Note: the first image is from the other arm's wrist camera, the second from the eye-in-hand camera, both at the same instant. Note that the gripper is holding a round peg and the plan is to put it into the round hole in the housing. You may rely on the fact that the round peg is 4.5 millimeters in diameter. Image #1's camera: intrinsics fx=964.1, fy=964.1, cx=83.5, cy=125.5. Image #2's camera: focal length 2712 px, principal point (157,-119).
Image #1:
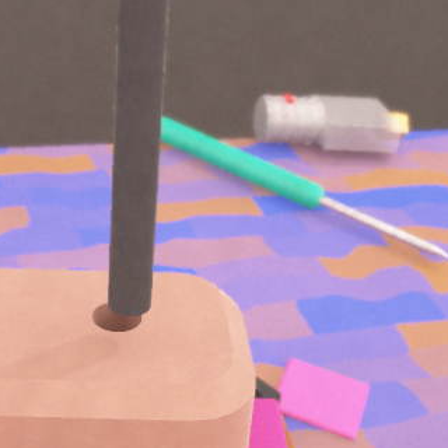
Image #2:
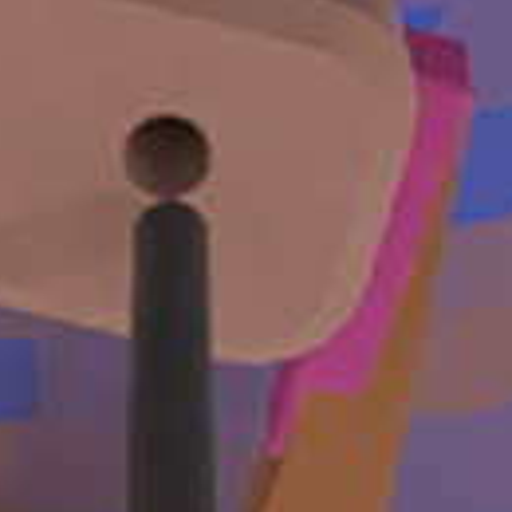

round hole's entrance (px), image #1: (116,316)
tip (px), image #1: (129,303)
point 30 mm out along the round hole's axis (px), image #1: (127,55)
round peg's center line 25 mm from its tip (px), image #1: (139,78)
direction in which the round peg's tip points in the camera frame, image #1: [-0.02, 0.91, 0.42]
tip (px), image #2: (170,235)
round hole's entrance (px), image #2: (167,156)
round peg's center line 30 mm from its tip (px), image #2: (170,483)
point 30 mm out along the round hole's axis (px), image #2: (166,382)
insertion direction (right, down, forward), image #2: [0.01, -0.27, 0.96]
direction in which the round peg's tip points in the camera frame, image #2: [0.01, -0.27, 0.96]
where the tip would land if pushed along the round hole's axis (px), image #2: (171,208)
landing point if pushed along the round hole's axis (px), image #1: (127,335)

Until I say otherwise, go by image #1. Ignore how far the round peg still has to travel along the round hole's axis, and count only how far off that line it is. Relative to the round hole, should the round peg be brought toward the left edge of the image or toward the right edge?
It should be brought toward the left edge.

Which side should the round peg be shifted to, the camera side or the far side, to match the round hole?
The far side, 3.1 mm.

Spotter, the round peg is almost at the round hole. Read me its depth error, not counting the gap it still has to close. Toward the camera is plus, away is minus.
+3.1 mm

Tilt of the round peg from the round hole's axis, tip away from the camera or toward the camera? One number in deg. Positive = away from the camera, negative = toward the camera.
0

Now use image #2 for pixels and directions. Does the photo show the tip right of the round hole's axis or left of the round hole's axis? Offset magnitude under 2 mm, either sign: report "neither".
neither
